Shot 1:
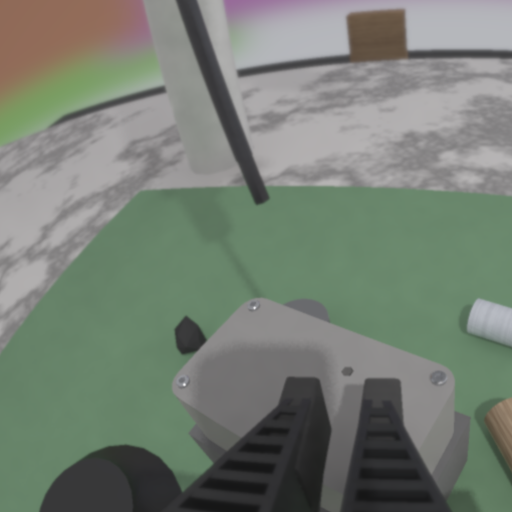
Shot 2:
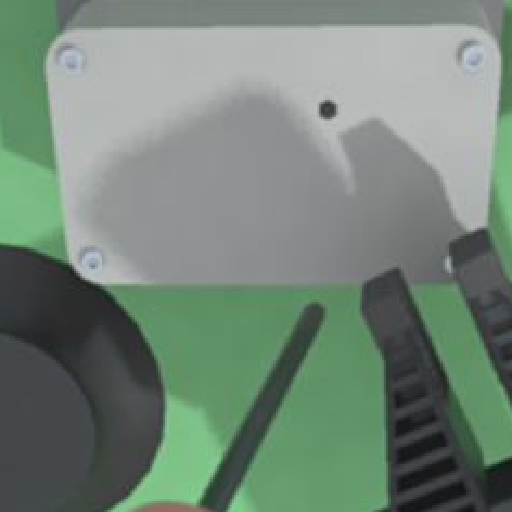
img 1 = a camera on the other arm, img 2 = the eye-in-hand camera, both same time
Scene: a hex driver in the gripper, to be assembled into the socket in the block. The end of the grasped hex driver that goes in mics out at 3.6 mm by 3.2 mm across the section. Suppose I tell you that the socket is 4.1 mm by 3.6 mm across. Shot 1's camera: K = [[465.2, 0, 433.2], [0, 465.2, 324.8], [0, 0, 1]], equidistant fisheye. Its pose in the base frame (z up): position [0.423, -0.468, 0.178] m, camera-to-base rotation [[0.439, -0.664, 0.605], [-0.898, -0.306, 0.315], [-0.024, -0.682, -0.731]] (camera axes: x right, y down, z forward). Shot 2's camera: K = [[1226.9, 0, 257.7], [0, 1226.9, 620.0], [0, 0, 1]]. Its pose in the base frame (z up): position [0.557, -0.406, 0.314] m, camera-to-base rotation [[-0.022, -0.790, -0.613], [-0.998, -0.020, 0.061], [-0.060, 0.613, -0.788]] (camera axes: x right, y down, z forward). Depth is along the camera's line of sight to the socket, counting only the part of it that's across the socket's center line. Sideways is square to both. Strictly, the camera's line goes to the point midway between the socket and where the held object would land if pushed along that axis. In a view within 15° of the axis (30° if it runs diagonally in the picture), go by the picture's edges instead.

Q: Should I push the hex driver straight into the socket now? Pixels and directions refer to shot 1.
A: No. Swing the hex driver's back end 7 degrees right and 8 degrees toward the camera, pivoting on its tip. Shift the hex driver 9.0 mm right and 7.2 mm away from the camera. Then push it straight in.
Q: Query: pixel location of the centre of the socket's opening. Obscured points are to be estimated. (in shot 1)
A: (347, 371)
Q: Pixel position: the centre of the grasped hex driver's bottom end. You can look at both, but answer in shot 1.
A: (262, 201)
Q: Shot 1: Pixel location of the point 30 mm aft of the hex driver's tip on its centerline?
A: (208, 63)
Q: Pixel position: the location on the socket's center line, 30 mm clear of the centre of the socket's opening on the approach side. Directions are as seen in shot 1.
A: (329, 302)
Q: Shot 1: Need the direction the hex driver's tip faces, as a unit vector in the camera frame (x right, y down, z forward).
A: [0.20, 0.73, 0.66]
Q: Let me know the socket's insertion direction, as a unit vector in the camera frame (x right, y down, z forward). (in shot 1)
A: [0.02, 0.68, 0.73]
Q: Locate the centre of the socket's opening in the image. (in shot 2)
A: (327, 110)
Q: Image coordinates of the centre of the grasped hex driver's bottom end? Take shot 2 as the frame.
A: (315, 311)
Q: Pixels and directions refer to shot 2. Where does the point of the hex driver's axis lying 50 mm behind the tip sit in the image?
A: (230, 473)
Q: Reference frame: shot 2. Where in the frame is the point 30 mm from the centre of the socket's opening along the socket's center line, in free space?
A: (325, 158)
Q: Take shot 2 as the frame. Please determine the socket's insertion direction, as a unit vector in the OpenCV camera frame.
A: [0.06, -0.61, 0.79]
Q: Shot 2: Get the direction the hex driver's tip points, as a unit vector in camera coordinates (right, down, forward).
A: [0.25, -0.60, 0.76]
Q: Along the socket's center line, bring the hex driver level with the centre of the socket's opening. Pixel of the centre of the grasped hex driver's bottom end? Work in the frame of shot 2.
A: (323, 169)
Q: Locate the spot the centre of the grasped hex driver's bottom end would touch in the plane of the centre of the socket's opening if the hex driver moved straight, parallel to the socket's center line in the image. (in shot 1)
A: (325, 397)
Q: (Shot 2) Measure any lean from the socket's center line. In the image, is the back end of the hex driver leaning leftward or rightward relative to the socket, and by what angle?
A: Leftward, 11°
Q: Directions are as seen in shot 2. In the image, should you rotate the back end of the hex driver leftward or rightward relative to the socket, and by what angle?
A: Rightward, 11°
